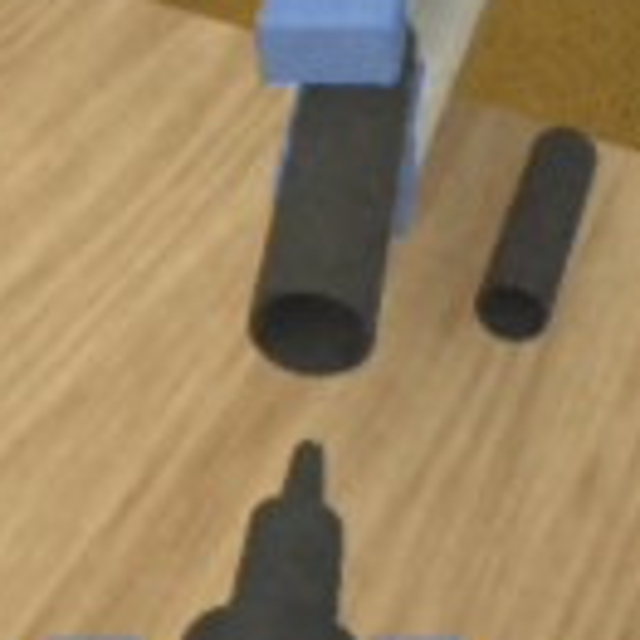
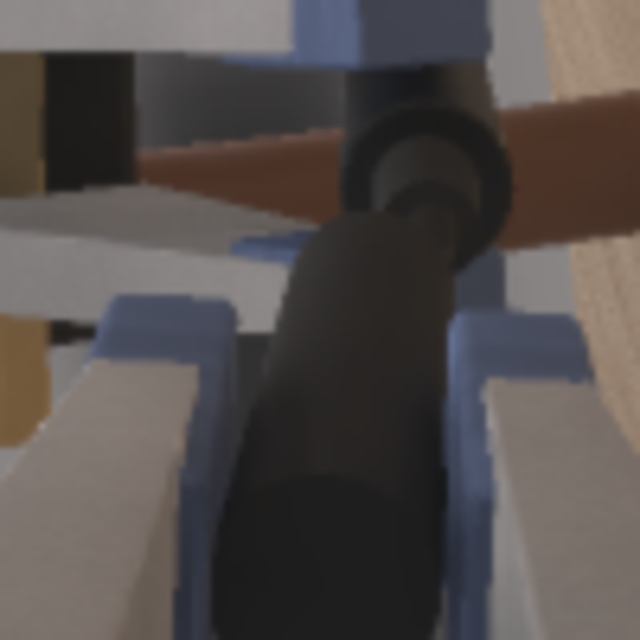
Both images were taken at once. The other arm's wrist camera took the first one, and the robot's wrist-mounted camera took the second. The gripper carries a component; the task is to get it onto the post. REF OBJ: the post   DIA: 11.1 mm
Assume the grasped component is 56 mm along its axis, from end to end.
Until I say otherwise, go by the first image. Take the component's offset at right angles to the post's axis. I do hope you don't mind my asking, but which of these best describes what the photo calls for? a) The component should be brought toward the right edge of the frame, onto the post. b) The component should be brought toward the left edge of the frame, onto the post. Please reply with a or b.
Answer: a
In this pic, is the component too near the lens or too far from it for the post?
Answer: Too near
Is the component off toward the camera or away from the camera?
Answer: toward the camera
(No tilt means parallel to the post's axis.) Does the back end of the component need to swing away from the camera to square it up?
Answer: Yes
